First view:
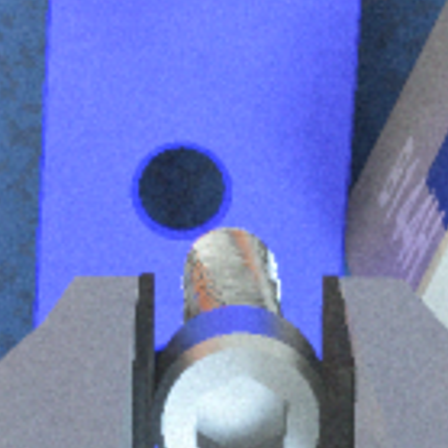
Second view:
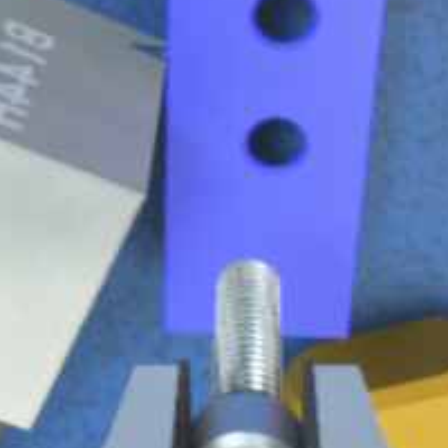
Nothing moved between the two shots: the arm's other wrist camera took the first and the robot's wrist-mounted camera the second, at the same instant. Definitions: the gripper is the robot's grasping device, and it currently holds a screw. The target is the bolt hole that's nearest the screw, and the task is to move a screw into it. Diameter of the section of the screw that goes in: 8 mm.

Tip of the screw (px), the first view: (229, 269)
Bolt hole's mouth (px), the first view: (181, 191)
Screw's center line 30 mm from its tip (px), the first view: (239, 396)
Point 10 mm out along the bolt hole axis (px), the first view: (181, 218)
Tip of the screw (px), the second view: (248, 282)
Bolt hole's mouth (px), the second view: (275, 145)
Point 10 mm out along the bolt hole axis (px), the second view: (277, 179)
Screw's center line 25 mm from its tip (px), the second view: (246, 415)
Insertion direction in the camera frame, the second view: [0.00, -0.51, 0.86]
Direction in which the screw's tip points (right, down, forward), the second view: [0.01, -0.51, 0.86]
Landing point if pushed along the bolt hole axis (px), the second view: (248, 157)
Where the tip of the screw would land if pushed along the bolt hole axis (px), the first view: (222, 171)
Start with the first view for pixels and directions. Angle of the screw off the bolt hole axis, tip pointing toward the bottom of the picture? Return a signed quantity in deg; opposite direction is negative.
0
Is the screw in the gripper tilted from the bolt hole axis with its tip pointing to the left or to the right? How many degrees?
0°
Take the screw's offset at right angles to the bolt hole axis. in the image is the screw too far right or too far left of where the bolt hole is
too far right
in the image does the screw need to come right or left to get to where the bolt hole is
left
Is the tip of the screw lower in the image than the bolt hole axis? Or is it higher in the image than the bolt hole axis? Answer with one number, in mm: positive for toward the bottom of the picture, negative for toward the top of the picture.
-2
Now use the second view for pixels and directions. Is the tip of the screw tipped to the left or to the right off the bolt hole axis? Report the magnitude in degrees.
0°
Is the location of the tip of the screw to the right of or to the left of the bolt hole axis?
Left
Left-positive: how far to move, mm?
-4 mm
